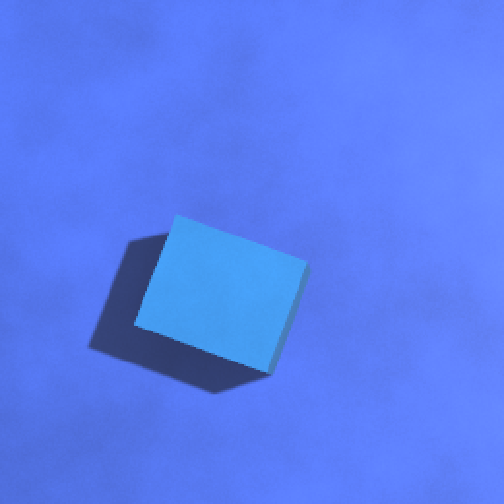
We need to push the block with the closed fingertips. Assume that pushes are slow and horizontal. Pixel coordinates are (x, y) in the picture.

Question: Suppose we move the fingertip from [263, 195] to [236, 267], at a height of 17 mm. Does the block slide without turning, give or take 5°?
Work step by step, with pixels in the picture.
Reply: In the picture, it goes mostly down.
The center of mass is at [226, 296].
The push's line passes through the center of mass.
Pushing down, through the center of mass, slides it with almost no turn.
Answer: Yes
